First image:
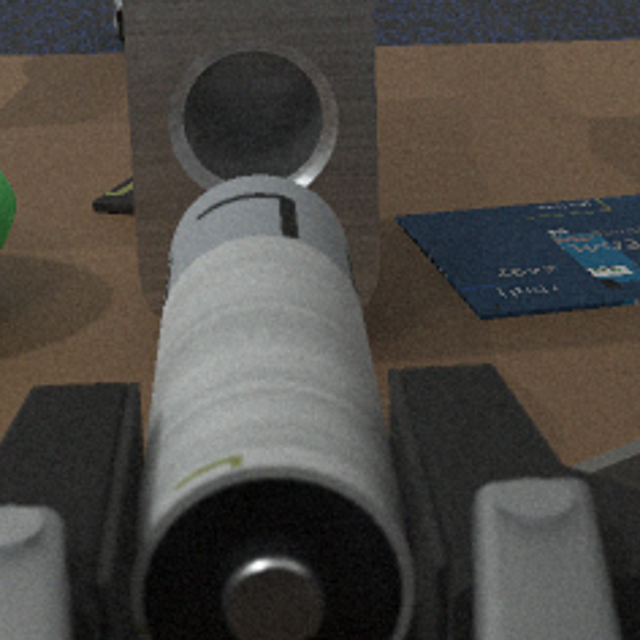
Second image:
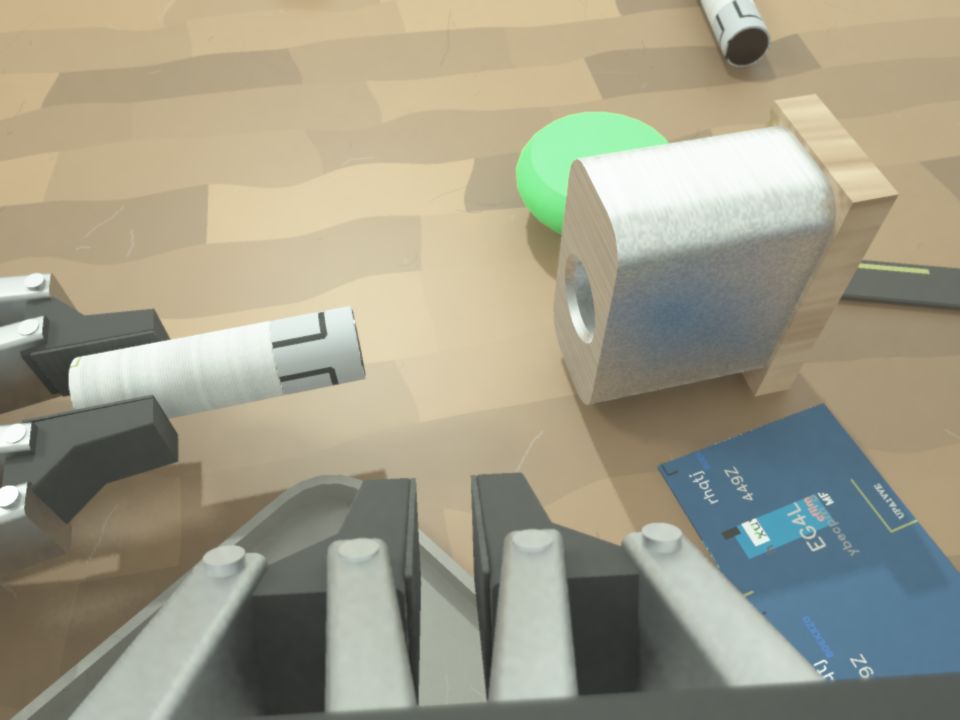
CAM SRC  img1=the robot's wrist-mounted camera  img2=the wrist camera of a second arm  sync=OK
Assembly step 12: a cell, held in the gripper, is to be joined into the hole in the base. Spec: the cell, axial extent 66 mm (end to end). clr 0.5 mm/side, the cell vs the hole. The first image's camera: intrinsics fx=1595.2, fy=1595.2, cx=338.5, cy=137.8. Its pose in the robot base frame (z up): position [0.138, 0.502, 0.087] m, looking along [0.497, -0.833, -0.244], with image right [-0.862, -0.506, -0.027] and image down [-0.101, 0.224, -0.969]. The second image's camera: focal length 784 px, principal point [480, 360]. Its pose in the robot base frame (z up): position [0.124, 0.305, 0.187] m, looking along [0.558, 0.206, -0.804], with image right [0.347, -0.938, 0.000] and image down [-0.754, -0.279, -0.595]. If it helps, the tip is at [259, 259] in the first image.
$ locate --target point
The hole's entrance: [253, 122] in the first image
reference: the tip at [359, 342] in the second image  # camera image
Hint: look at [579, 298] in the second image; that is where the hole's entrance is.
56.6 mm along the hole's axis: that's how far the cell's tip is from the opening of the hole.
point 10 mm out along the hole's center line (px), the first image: [254, 140]
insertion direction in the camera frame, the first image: [-0.07, -0.24, 0.97]
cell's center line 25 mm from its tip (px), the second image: [256, 362]
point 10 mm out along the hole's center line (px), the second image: [541, 306]
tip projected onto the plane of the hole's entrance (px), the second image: [578, 300]
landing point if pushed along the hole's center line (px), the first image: [252, 129]
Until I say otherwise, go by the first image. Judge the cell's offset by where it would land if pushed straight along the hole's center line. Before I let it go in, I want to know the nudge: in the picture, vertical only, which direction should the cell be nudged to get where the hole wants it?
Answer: Up
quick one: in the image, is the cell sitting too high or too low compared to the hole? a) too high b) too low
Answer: b
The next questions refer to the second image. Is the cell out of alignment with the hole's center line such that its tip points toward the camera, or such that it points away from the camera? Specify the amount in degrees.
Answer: 1° toward
